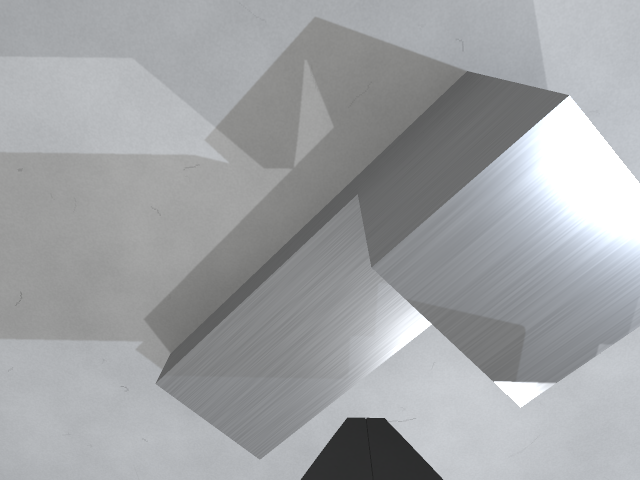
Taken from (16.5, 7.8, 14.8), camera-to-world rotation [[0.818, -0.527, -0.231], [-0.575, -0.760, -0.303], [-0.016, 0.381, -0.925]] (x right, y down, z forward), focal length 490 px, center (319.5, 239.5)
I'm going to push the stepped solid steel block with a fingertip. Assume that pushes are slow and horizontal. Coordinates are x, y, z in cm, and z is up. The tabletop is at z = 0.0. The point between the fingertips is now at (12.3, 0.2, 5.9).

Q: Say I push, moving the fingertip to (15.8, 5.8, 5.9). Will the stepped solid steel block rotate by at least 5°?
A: Yes

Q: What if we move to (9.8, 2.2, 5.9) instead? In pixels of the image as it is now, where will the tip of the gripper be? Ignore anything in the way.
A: (232, 426)

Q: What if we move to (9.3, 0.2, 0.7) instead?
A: (284, 360)

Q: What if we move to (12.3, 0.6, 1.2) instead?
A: (348, 317)

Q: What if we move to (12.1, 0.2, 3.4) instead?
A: (353, 370)
